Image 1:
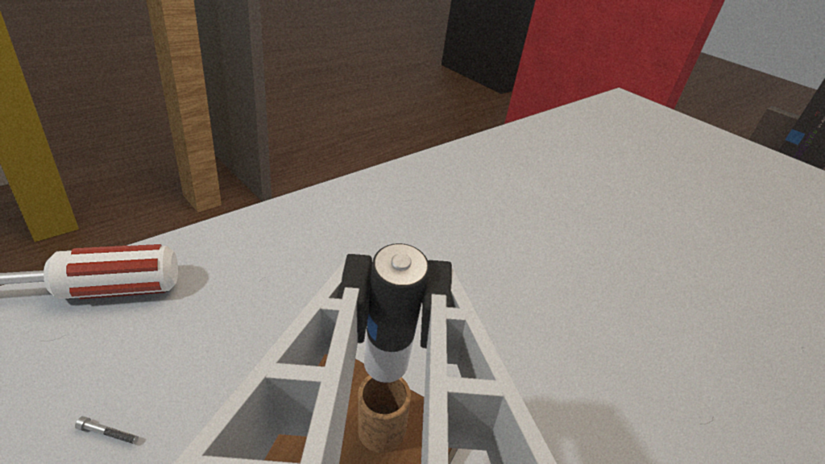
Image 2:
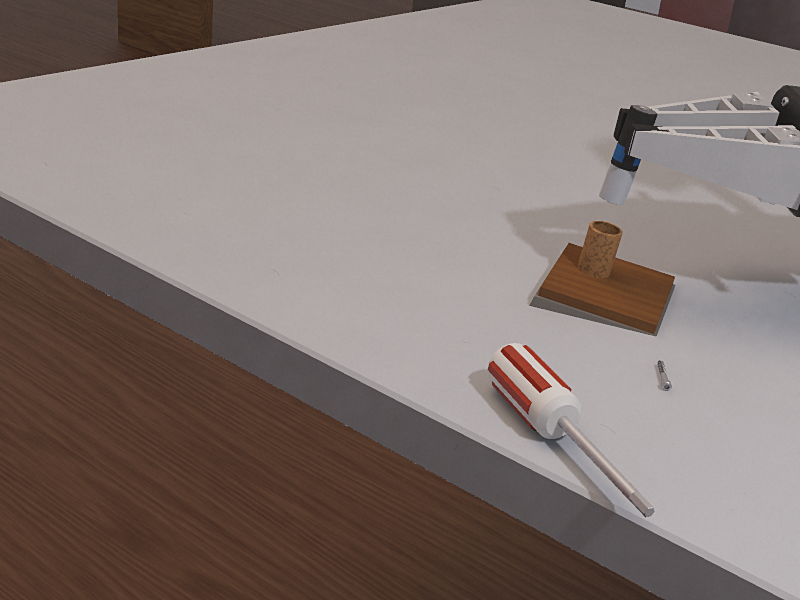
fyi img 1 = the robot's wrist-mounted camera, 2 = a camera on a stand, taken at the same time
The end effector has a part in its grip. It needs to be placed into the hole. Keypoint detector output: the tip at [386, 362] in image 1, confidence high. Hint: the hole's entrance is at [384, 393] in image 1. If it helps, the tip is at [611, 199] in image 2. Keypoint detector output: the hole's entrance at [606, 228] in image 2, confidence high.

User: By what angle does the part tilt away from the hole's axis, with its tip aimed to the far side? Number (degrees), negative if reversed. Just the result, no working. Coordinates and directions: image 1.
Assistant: 5

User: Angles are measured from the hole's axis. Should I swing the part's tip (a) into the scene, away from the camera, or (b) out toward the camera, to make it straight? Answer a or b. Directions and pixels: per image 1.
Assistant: b

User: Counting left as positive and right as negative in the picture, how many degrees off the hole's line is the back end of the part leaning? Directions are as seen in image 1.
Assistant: -2°

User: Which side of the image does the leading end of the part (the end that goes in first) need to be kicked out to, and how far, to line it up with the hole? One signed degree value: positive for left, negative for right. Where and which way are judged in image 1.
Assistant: -2°

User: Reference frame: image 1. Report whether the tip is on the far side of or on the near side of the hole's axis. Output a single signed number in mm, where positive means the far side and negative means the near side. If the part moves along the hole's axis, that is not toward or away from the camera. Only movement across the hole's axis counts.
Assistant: 1.7

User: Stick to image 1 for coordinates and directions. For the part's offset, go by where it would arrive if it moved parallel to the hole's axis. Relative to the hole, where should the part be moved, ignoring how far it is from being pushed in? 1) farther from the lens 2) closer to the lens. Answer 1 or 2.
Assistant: 2

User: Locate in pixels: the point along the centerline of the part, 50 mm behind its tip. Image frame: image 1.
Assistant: [401, 263]

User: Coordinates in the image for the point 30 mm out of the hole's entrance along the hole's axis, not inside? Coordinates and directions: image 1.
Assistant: [388, 341]

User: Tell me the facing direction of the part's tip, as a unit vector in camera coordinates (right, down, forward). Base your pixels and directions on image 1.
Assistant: [-0.11, 0.68, 0.72]

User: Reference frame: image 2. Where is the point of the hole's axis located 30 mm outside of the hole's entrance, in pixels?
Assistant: [621, 176]

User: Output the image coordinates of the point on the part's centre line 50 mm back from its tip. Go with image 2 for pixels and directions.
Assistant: [644, 109]

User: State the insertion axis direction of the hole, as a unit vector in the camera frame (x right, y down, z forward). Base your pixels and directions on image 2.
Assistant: [-0.18, 0.87, 0.47]

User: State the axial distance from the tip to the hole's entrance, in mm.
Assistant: 16.5 mm

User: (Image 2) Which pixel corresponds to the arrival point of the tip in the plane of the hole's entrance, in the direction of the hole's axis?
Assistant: [603, 227]

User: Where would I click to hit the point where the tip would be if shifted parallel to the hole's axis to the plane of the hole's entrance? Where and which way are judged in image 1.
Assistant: [384, 389]

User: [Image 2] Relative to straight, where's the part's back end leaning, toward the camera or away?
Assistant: It's leaning away from the camera.

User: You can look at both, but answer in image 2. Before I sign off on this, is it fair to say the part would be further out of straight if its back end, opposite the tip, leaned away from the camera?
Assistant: Yes

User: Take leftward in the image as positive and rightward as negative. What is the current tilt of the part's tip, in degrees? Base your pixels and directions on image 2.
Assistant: 3°

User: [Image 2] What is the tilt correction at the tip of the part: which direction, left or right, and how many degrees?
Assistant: Right, 3°
